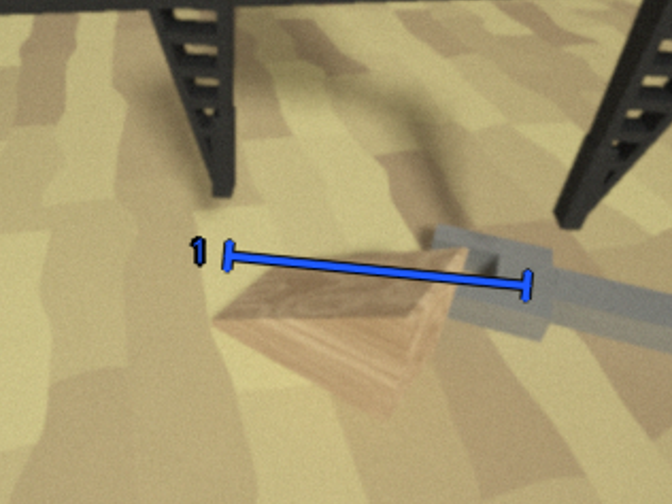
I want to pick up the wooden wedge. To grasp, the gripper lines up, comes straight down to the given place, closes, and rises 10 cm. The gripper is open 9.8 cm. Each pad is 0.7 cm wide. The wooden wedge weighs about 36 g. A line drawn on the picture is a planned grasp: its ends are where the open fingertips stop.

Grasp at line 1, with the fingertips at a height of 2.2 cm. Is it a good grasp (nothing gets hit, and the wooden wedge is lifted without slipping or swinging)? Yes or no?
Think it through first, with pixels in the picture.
Open fingertips: (228, 255) and (526, 285)
Way in: clear.
The fingers overlap it by 1.1 cm from their tips.
They meet a corner or a slope.
That's too steep for friction to hold.
Answer: No
